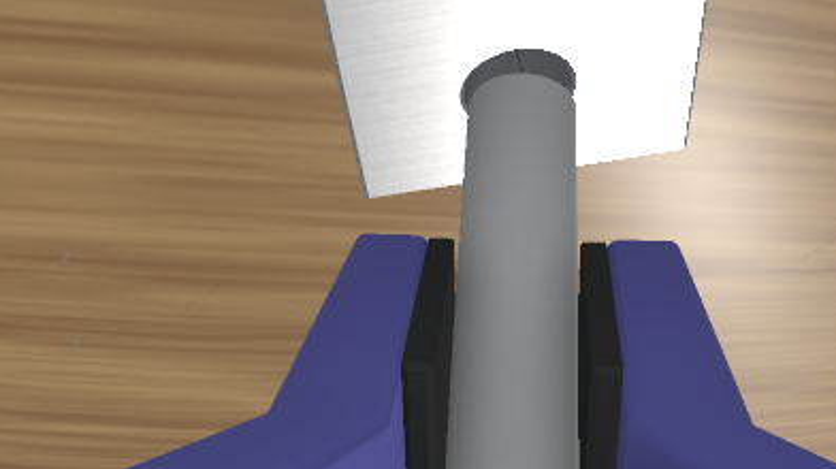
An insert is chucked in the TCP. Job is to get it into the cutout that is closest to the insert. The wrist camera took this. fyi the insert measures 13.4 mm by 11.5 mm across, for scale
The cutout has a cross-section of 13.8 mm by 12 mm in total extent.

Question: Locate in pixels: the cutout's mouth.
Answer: [518, 90]
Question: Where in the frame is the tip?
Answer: [522, 106]
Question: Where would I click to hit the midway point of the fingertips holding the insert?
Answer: [516, 327]
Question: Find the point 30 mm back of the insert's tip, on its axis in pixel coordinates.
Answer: [514, 362]
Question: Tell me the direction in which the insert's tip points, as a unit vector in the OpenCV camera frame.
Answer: [0.01, -0.79, 0.61]
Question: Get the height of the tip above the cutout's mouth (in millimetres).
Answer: 2.3 mm
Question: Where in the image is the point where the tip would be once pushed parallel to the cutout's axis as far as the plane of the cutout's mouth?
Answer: [518, 90]
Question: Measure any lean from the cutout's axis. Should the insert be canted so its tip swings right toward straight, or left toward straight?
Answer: Left
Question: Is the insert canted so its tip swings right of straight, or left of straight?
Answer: Right
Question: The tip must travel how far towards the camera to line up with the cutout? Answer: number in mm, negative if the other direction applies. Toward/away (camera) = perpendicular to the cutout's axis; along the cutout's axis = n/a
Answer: 0.1
